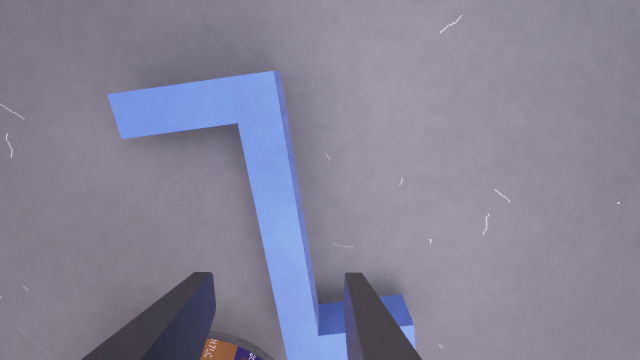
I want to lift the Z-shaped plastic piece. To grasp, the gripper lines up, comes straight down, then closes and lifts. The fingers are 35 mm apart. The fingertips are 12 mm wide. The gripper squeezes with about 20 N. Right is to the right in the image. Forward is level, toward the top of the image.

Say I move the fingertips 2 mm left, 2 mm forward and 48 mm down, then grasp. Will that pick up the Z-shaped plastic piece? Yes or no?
Yes
